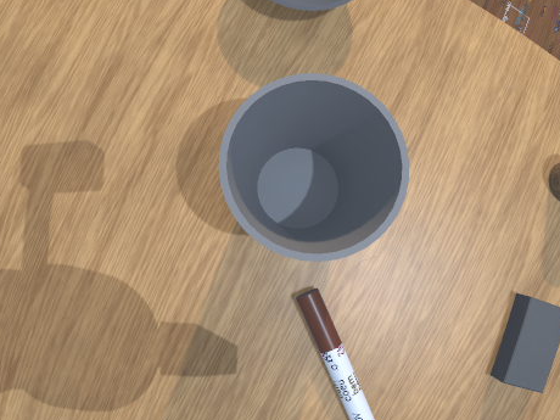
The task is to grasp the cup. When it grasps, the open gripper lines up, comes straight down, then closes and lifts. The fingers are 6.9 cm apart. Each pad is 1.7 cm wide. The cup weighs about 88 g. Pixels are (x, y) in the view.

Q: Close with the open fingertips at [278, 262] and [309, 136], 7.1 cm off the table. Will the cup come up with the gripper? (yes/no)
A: yes
